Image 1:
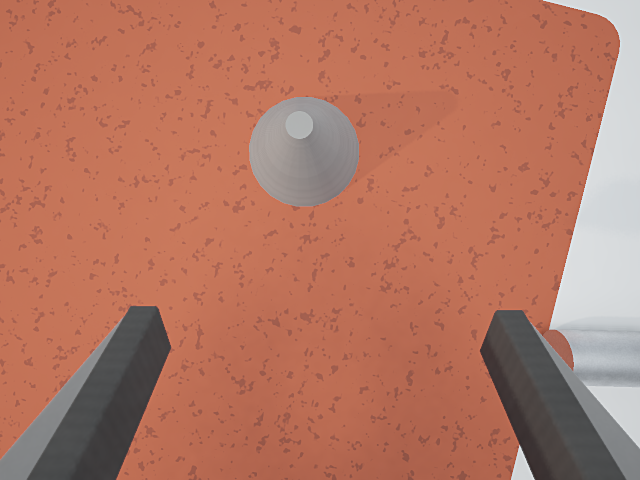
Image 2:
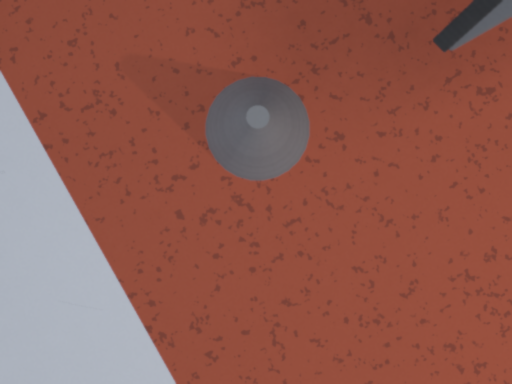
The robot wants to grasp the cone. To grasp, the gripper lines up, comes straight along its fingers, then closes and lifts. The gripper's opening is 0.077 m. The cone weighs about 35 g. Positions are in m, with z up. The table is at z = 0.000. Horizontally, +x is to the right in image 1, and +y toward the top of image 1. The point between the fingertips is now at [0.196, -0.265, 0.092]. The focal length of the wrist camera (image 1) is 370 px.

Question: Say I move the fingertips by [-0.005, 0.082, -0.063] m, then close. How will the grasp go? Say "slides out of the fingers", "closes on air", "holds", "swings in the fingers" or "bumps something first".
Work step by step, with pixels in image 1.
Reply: Open fingertips: [217, 92] and [404, 94]
Their height above the table: 0.029 m
Way in: clear.
The fingers overlap it by 0.019 m from their tips.
They meet a corner or a slope.
That's too steep for friction to hold.
Answer: slides out of the fingers

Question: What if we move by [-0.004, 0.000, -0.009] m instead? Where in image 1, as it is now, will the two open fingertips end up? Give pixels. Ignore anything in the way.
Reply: [163, 319] and [453, 322]

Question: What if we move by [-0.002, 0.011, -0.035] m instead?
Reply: [203, 270] and [432, 273]

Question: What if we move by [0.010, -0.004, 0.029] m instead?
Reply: [156, 394] and [630, 399]

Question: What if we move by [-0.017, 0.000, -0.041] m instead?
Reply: [166, 300] and [385, 302]

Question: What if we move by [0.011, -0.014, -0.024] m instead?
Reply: [235, 356] and [487, 359]

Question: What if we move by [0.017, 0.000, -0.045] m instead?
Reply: [265, 298] and [477, 301]

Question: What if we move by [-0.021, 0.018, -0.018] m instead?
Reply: [120, 250] and [386, 253]
